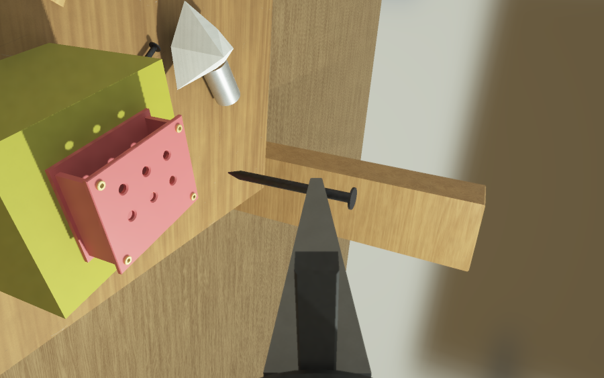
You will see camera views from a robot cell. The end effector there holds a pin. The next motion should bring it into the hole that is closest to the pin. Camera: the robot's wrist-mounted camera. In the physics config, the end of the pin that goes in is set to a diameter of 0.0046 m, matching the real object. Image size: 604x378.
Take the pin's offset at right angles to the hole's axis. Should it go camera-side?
No.

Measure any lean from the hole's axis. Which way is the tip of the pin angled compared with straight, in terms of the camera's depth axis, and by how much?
Away from the camera, 2°

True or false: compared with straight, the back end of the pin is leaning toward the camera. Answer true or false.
true

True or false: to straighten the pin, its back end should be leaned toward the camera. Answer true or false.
false

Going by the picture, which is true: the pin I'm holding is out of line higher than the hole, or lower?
lower
